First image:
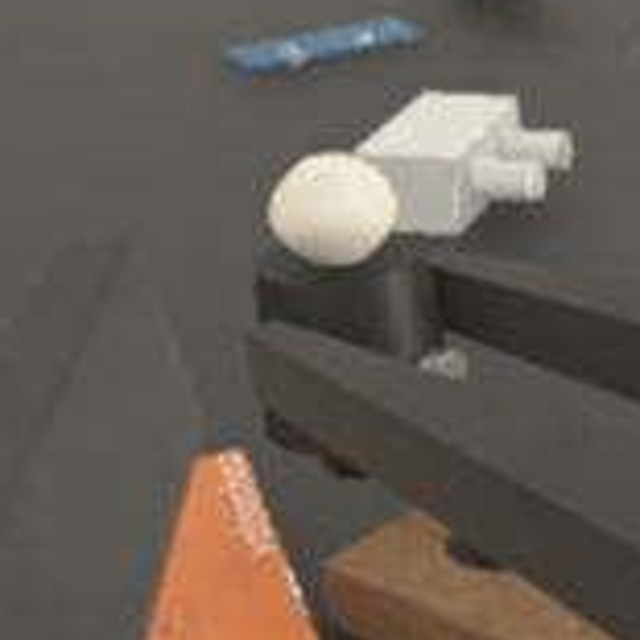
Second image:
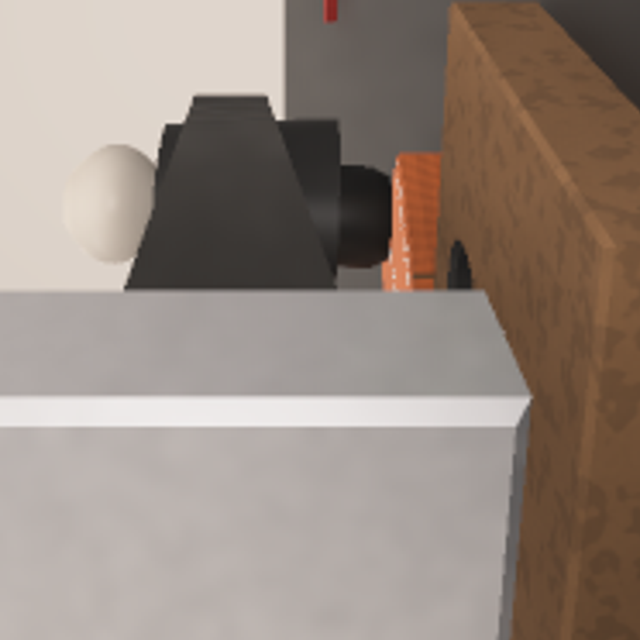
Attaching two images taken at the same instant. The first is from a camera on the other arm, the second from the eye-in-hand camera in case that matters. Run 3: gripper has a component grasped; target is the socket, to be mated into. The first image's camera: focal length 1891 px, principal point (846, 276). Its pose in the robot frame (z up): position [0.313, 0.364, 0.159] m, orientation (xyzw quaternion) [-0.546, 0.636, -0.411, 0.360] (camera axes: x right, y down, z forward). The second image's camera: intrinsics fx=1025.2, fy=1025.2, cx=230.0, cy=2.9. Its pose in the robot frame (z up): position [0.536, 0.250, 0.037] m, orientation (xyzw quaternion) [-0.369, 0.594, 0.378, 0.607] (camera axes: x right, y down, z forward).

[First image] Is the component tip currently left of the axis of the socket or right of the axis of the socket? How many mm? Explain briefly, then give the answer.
Leading end at (368, 461), socket at (504, 539)
Gap along the axis ≈ 5.5 mm
Pushed straight in, it lands at (372, 493)
Its miss has a component of 126.4 px left
Scale that way ≈ 6.79 px/mm
Offset = 126.4 / 6.79 = 18.6 mm
Answer: 18.6 mm left
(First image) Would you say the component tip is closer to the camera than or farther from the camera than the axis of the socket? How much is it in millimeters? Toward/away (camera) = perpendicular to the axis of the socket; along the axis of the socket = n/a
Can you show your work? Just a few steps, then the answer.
The first image: leading end at (368, 461), socket at (504, 539)
The second image: leading end at (388, 218), socket at (461, 312)
Let g be the gap along the axis, d the offset away from the first image's camera, and s the offset to the right in the first image
s ≈ -18.6 mm
In the first image it looks 14.2 mm out along the axis: 0.86 g + 0.52 d + 0.02 s = 14.2
In the second image it looks -13.4 mm across the axis (down is positive): -0.96 d - 0.27 s = -13.4
Solving: g = 5.3 mm, d = 19.2 mm
Answer: 19.2 mm farther
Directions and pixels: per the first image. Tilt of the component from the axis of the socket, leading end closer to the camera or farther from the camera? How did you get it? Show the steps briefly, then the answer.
Leading end at (368, 461)
30 mm back along its center line: (343, 278)
If it were straight, that would be at (345, 282)
The difference has a component of 4.6 px farther from the camera
At about 2.66 px/mm, that's 4.6 / 2.66 = 1.7 mm
Its rear end leans asin(1.7 / 30) = 3° that way, so its leading end points closer to the camera
Answer: closer
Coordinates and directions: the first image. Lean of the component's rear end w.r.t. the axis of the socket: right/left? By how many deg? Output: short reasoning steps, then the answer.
Leading end at (368, 461)
30 mm back along its center line: (343, 278)
If it were straight, that would be at (345, 282)
The difference has a component of 2.3 px left
At about 7.02 px/mm, that's 2.3 / 7.02 = 0.3 mm
Its rear end leans asin(0.3 / 30) = 1° that way, so its leading end points right
Answer: 1° left
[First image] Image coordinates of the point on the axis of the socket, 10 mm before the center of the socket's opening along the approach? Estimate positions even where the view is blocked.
(499, 480)
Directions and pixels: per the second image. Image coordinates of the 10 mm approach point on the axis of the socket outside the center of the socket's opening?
(379, 312)
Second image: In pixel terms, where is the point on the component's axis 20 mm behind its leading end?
(253, 210)
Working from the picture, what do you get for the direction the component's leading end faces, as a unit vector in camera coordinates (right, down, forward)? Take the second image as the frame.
[1.00, 0.04, -0.06]
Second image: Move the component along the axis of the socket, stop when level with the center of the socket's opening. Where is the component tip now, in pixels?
(425, 218)
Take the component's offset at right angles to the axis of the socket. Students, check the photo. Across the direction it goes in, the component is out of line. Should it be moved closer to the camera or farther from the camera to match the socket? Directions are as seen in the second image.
Closer
